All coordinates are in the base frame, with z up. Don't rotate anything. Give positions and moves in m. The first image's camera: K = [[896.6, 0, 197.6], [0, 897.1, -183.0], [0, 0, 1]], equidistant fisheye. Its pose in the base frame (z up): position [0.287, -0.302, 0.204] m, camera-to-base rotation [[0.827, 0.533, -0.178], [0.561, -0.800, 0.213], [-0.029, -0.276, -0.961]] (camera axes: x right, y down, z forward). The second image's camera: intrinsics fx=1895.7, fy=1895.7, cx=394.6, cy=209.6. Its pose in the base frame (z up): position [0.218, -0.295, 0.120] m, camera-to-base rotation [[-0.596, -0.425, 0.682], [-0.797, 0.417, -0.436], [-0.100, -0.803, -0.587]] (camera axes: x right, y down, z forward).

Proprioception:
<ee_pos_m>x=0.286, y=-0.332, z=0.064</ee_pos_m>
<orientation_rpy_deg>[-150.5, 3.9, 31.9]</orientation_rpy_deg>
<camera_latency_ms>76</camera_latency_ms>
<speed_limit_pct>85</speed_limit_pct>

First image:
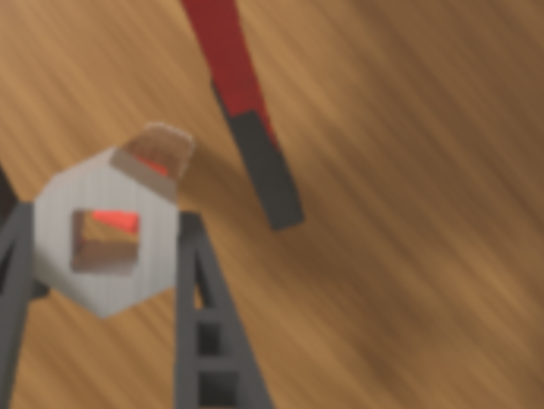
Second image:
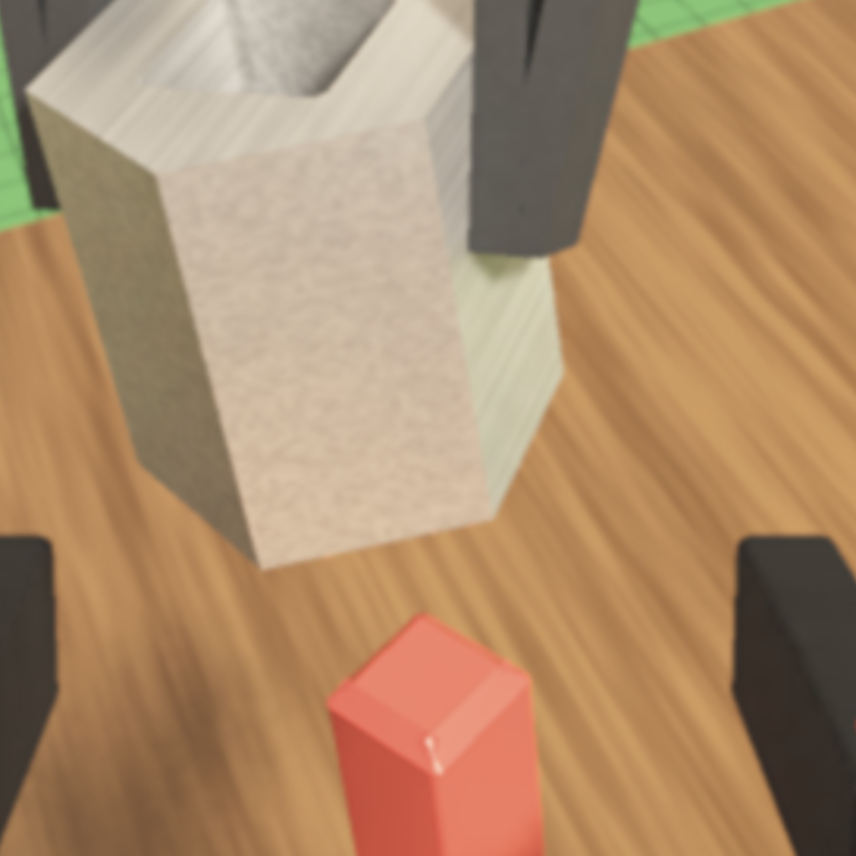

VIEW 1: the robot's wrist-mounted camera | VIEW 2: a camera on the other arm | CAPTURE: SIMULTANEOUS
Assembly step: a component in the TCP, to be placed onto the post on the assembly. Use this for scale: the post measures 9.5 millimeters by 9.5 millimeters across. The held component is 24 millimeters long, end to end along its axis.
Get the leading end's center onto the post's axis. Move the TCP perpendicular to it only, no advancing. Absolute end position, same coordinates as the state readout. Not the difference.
x=0.286, y=-0.335, z=0.064

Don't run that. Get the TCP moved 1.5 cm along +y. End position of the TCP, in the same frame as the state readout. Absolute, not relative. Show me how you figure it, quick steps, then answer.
Now at x=0.286, y=-0.332, z=0.064
Move by x=0.000, y=0.015, z=0.000
x: 0.286 + 0.000 = 0.286
y: -0.332 + 0.015 = -0.317
z: 0.064 + 0.000 = 0.064
Answer: x=0.286, y=-0.317, z=0.064
